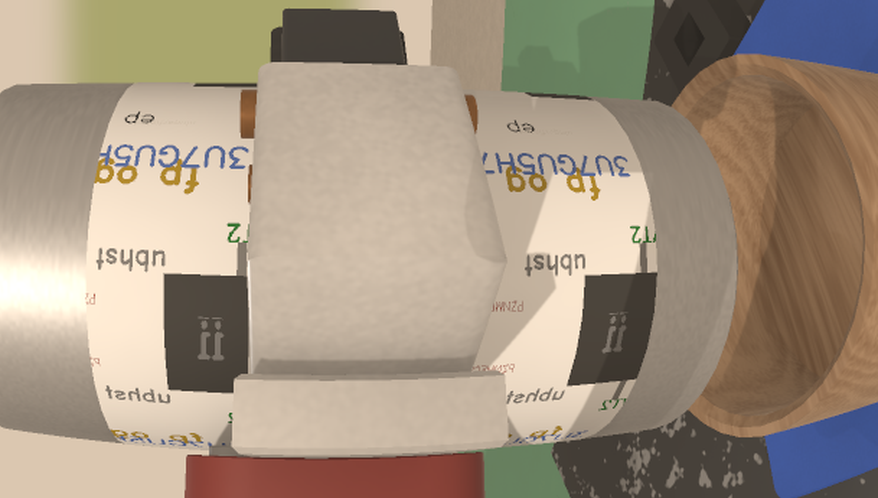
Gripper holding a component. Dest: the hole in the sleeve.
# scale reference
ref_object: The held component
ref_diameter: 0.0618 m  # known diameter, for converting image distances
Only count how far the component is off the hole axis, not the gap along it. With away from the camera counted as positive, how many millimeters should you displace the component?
1 mm
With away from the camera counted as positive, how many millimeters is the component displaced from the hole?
-1 mm
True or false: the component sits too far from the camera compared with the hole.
False
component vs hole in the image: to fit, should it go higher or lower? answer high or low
high
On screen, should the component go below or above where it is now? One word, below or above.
above
